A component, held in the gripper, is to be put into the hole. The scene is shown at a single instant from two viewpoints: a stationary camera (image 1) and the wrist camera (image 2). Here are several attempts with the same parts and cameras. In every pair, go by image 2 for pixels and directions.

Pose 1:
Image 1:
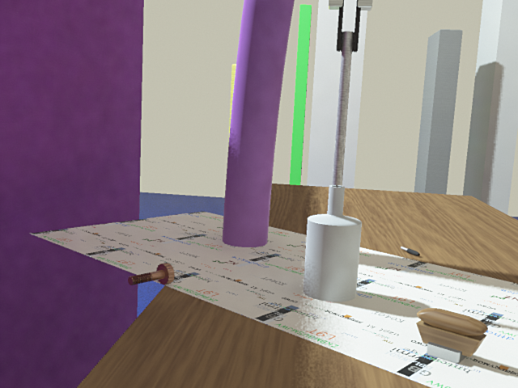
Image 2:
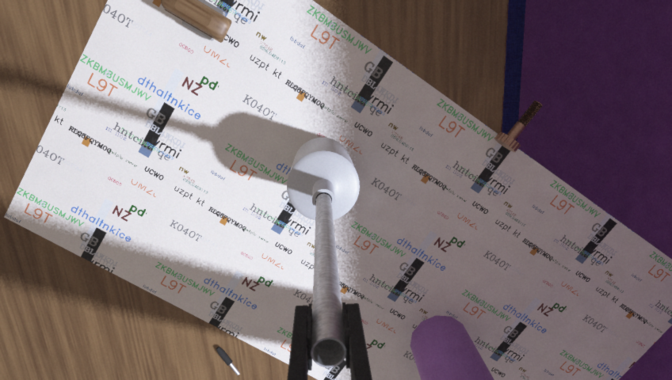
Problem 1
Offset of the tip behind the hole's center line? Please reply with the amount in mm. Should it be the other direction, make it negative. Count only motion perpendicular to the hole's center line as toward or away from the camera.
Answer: 0.0
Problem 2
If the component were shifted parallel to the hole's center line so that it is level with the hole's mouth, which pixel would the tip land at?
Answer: [323, 200]

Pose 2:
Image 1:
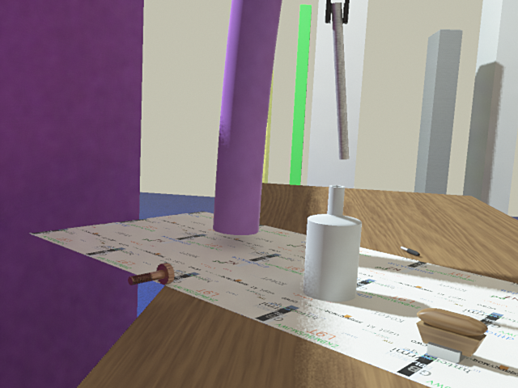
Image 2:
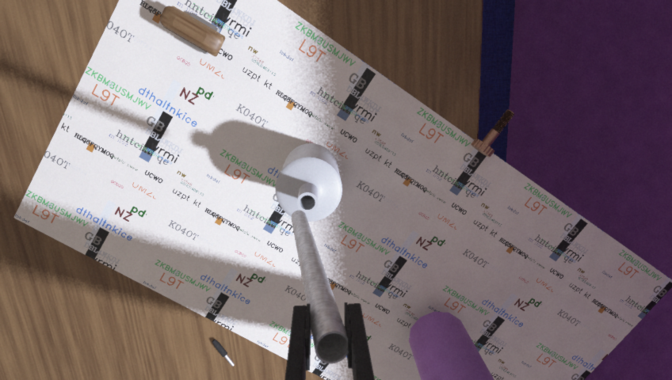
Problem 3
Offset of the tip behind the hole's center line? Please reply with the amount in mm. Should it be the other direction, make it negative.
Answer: 2.6
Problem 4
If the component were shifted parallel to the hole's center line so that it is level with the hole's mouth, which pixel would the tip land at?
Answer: [300, 204]

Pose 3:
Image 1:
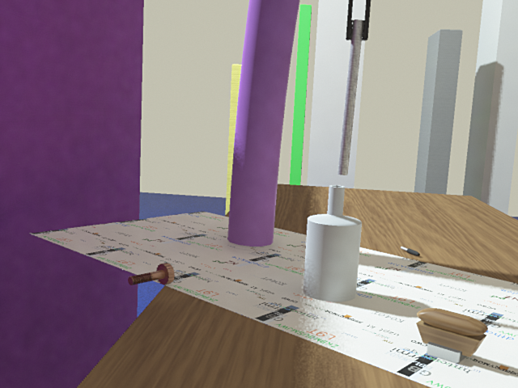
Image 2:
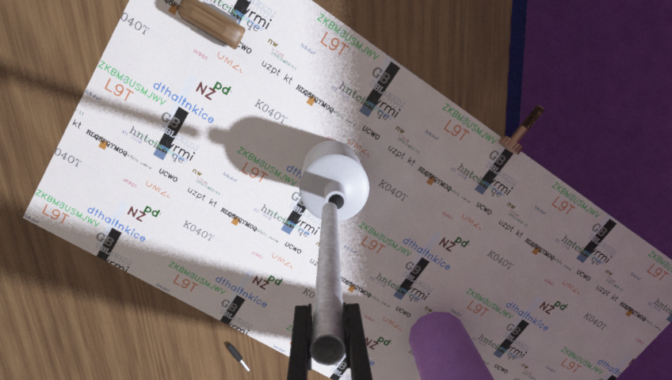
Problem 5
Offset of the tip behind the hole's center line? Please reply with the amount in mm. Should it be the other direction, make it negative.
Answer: 1.3
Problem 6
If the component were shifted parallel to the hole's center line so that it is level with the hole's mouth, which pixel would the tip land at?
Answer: [329, 204]

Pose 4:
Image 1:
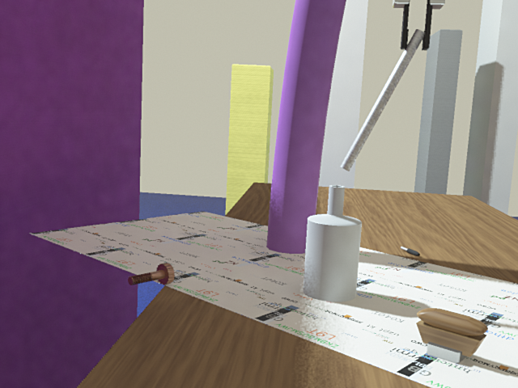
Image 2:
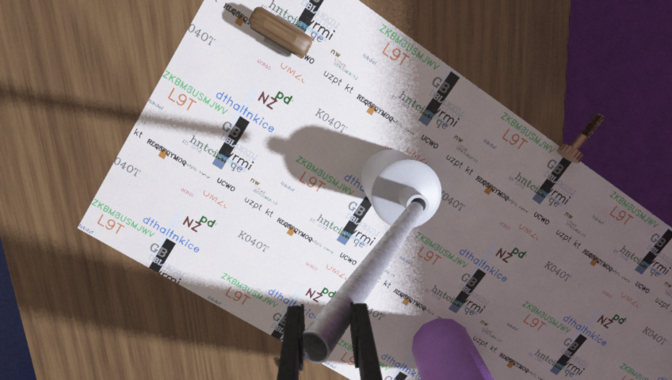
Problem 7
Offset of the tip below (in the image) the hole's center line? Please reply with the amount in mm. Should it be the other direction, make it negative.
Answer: -2.3
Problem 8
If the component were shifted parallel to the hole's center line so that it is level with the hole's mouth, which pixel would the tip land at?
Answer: [408, 202]

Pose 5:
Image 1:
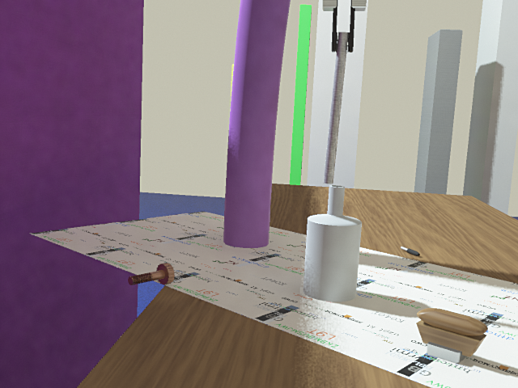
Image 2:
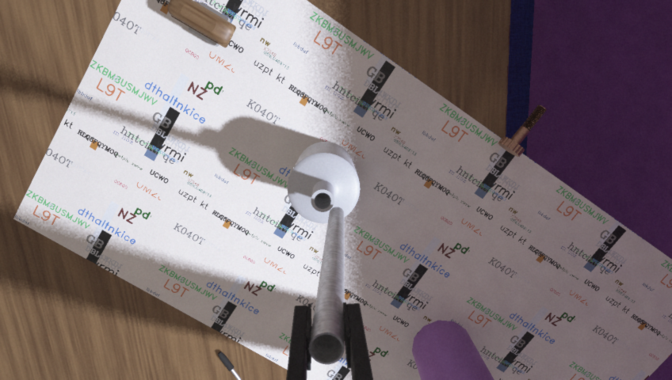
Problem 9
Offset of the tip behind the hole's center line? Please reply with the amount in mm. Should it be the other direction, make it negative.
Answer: 9.2
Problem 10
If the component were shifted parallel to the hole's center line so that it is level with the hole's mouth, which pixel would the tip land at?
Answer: [336, 213]

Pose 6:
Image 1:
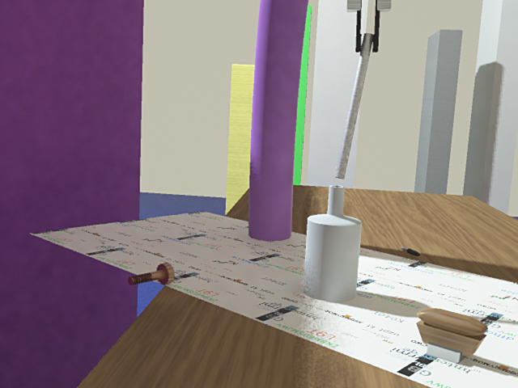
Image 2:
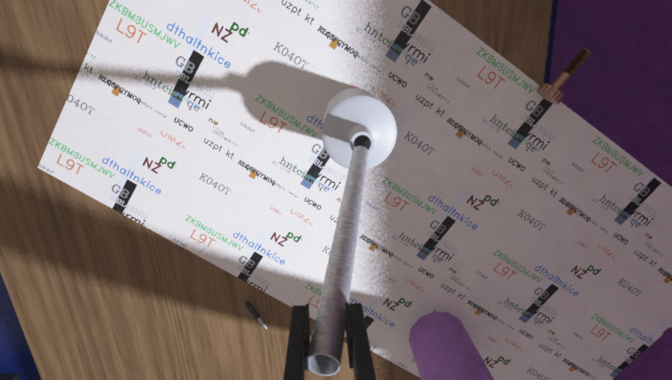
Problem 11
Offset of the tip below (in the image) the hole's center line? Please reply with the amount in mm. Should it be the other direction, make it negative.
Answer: 4.7
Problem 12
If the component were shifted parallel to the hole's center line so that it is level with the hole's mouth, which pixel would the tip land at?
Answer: [359, 150]
